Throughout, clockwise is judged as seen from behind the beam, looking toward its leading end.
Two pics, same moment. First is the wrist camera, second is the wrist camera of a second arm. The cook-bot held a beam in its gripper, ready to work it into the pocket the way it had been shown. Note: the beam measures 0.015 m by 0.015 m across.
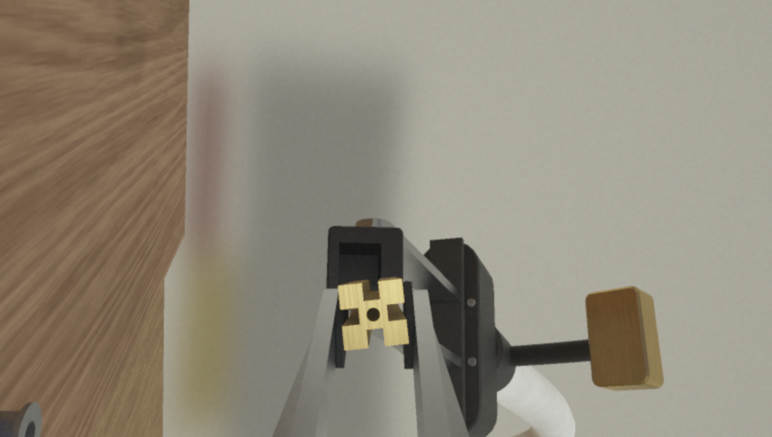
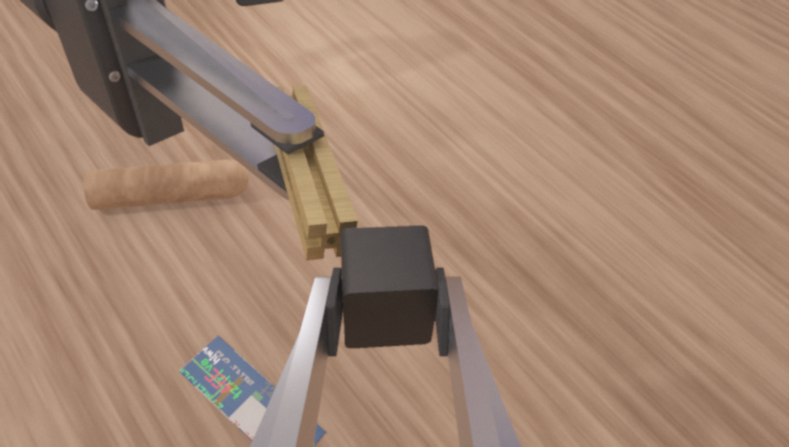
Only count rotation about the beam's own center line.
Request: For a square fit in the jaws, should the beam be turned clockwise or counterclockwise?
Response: clockwise

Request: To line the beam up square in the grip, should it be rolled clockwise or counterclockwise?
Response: clockwise
